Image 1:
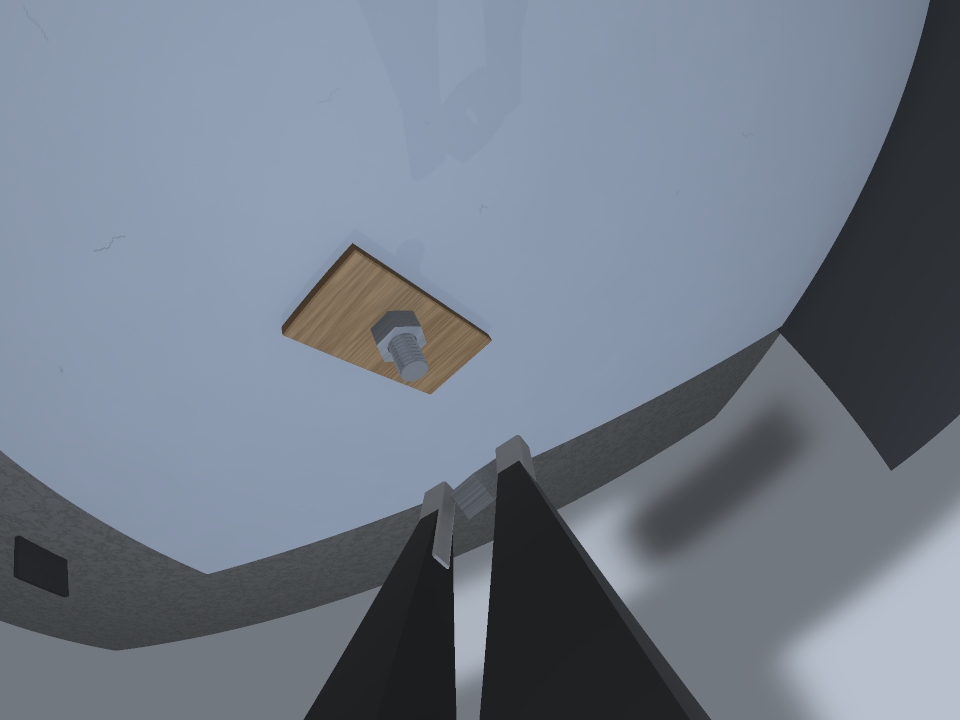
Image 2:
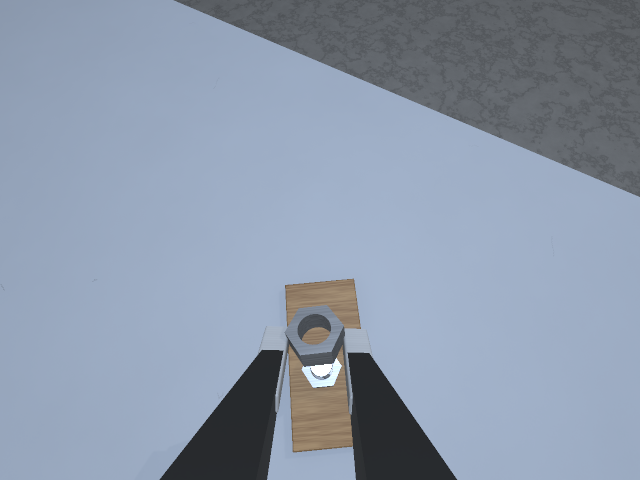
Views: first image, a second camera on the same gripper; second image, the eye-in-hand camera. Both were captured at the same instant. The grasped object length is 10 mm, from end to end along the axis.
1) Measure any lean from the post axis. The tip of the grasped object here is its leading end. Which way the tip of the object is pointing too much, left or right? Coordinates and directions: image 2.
It points too much to the right.

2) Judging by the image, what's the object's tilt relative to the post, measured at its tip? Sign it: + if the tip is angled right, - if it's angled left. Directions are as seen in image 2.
5.0°

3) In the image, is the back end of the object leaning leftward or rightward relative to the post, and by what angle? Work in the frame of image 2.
Leftward, 5.0°

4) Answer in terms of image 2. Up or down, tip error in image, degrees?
Down 17.6°

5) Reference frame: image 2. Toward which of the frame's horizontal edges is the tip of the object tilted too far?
Toward the bottom edge

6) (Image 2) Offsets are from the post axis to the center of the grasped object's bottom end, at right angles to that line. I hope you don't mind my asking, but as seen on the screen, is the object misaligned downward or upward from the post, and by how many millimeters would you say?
Upward, 4 mm

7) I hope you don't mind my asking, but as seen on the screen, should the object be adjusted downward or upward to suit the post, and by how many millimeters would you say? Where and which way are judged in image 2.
Downward, 4 mm

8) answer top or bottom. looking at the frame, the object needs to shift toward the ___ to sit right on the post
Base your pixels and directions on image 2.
bottom
